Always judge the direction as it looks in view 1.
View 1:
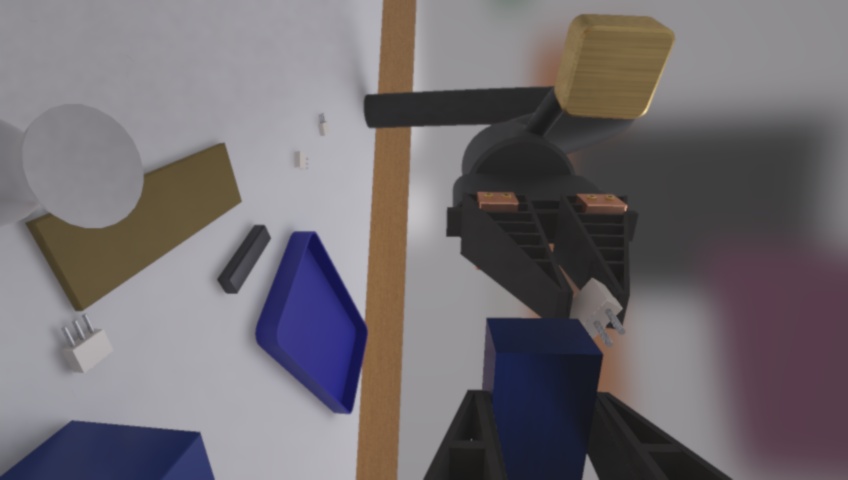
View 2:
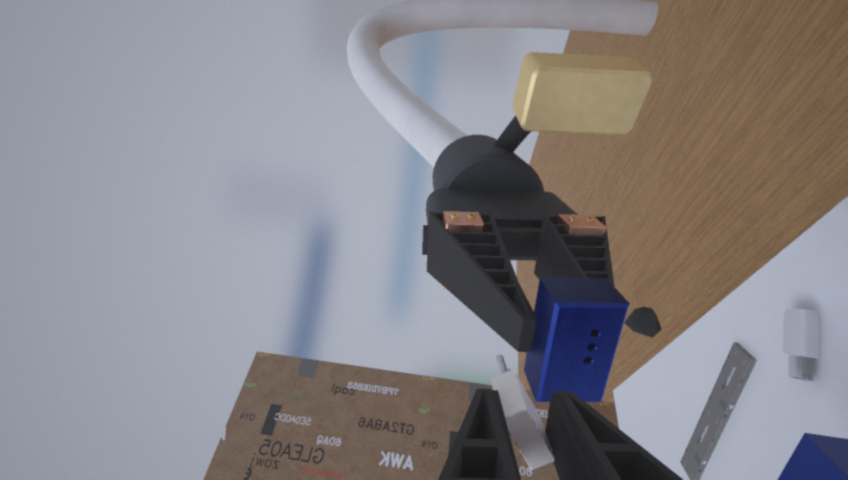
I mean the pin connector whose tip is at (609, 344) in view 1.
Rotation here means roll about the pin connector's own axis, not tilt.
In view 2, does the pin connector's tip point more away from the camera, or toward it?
Away
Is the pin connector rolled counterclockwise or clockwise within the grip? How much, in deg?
Clockwise, 31 degrees
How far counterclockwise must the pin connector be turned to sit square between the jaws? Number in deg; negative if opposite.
+31
